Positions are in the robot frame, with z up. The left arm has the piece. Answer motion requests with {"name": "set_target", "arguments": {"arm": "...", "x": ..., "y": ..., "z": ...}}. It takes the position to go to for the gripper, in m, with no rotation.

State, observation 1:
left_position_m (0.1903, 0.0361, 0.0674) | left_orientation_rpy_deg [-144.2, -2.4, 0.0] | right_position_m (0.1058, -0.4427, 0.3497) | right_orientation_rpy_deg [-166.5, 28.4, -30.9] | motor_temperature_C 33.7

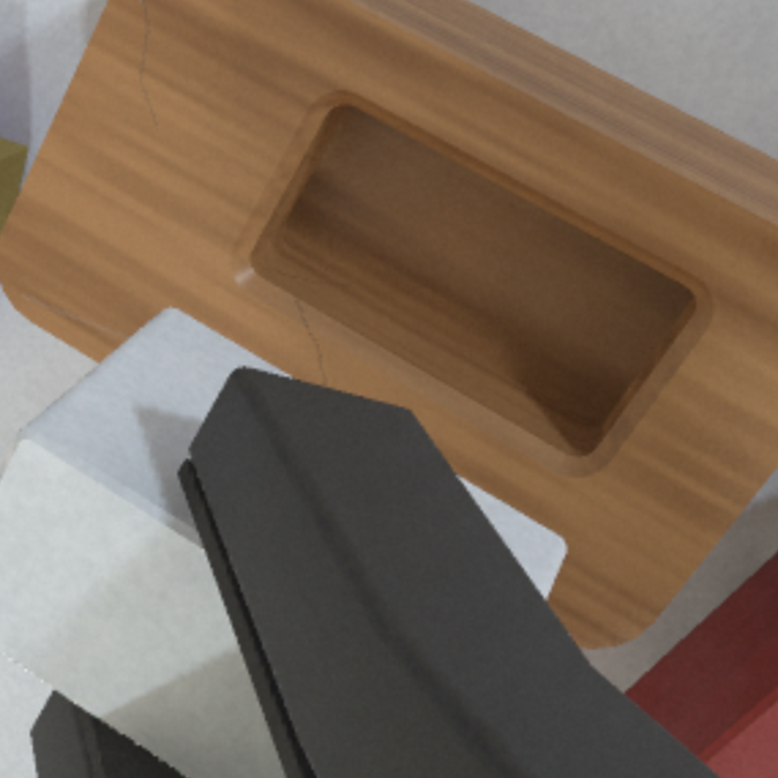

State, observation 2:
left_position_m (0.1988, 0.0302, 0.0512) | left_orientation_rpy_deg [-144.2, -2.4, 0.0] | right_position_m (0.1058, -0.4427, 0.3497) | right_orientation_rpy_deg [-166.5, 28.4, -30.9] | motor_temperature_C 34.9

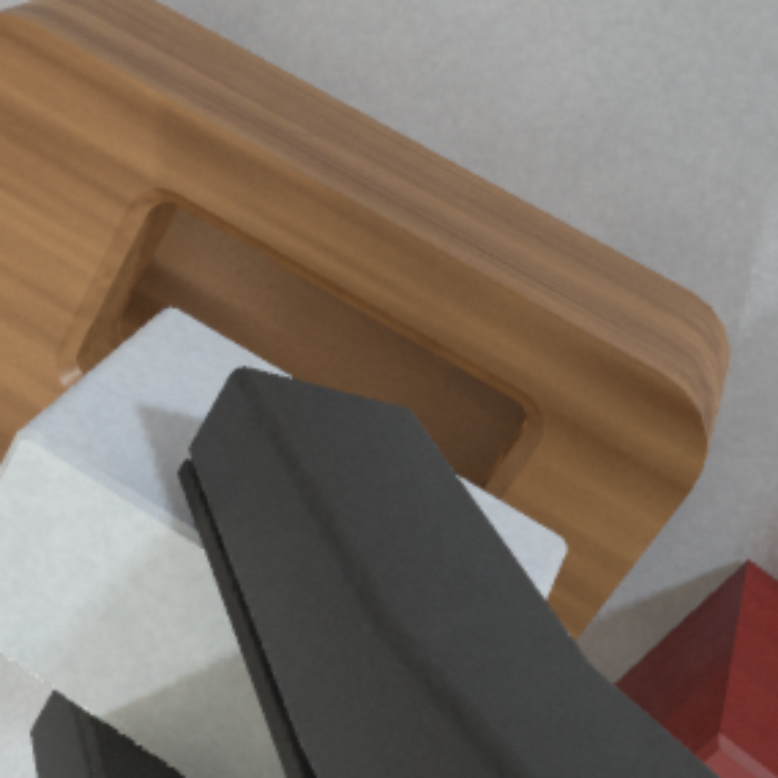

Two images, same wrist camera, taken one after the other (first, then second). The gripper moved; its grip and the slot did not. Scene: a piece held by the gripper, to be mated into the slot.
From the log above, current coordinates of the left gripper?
(0.1988, 0.0302, 0.0512)
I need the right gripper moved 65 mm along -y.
{"name": "set_target", "arguments": {"arm": "right", "x": 0.1058, "y": -0.5077, "z": 0.3497}}
